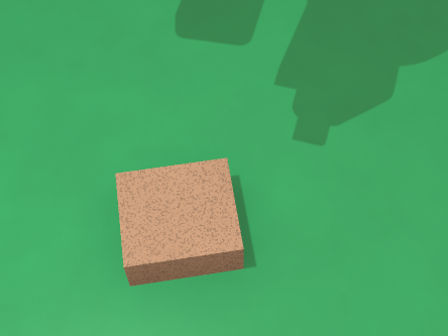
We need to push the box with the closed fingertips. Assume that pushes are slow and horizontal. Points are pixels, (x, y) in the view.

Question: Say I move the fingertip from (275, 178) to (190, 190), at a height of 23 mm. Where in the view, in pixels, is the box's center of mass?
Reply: (179, 221)

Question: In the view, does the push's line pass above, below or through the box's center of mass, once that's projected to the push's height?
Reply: Above it

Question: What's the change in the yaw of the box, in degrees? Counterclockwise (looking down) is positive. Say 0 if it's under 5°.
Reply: 18
